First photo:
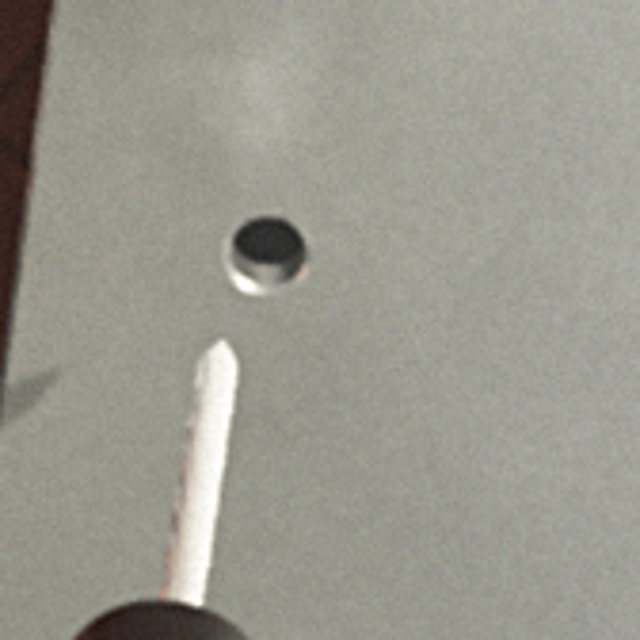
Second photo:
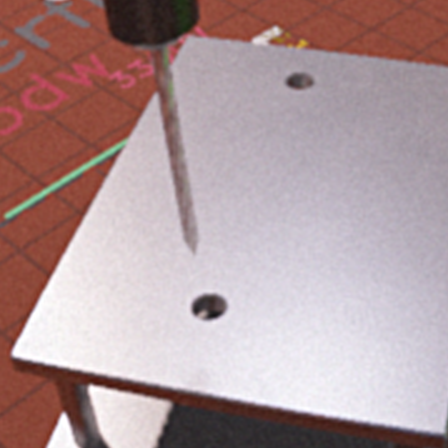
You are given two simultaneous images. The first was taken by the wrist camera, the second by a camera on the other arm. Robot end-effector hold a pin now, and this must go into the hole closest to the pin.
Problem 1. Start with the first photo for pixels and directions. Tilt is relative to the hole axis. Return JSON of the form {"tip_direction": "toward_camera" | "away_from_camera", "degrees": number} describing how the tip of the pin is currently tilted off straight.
{"tip_direction": "away_from_camera", "degrees": 2}
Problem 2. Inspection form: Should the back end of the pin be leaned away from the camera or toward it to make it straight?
The back end should be leaned 2° away from the camera.
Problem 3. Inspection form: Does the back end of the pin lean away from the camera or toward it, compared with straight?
The back end leans 2° toward the camera.
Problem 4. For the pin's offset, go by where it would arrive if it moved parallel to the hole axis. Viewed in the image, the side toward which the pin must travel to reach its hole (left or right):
Right
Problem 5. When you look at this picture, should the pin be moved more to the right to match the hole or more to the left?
right
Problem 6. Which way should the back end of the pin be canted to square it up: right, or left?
It should be canted right.
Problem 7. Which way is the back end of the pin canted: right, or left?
It's canted left.
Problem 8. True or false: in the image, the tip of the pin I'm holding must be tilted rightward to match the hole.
False
